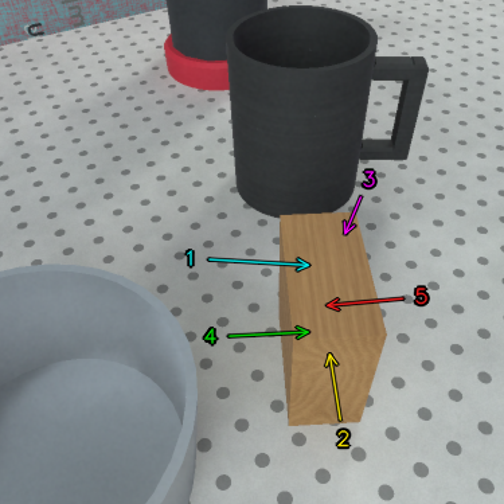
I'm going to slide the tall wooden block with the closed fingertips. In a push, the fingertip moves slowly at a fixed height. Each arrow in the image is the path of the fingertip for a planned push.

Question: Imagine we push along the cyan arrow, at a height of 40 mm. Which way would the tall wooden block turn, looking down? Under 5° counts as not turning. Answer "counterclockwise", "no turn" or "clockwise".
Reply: clockwise
